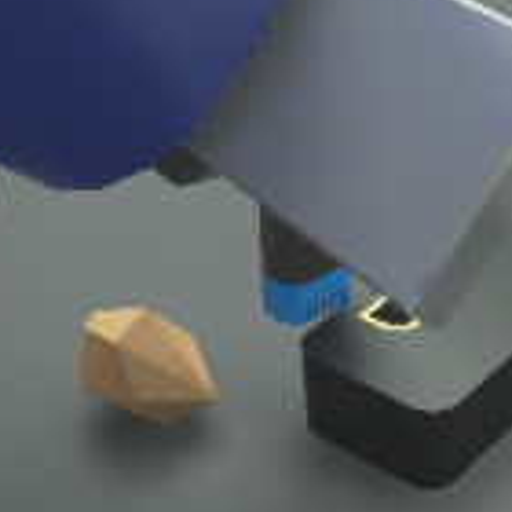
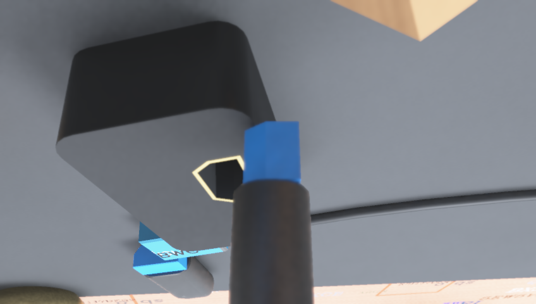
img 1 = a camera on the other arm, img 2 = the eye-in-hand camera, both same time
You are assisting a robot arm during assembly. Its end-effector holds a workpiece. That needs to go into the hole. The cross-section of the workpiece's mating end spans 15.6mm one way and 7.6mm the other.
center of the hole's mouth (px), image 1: x=410, y=302
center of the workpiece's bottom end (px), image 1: x=312, y=304
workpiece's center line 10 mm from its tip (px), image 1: x=312, y=256
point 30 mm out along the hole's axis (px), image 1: x=411, y=144
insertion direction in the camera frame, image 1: [0.05, 0.74, 0.67]
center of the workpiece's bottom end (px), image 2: x=271, y=148
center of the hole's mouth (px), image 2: x=227, y=182
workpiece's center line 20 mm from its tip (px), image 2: x=271, y=280
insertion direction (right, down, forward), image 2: [-0.08, -0.86, 0.51]
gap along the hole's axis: 2.8 mm
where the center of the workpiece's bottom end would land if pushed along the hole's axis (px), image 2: x=269, y=133
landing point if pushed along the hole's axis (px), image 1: x=313, y=317
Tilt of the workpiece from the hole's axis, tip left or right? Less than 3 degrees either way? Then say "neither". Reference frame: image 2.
right
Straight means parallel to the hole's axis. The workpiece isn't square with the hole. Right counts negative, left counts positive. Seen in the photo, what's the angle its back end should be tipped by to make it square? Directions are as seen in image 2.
-5°
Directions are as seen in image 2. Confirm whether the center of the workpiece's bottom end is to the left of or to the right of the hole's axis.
right
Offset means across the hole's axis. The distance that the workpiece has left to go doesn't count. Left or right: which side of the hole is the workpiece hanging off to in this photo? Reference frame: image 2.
right
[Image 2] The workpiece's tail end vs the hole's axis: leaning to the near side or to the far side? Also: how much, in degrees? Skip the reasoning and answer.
far side, 1 degree
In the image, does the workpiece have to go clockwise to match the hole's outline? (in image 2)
No.
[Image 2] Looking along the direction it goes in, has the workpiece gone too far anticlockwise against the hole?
No
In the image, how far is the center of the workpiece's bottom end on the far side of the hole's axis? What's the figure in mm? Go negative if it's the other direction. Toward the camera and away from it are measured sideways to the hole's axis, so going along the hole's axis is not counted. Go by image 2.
-15.8
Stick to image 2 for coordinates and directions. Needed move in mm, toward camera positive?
-15.8 mm
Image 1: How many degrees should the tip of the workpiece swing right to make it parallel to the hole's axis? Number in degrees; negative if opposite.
4
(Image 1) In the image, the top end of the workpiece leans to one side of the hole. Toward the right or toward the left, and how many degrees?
Toward the right, 4°
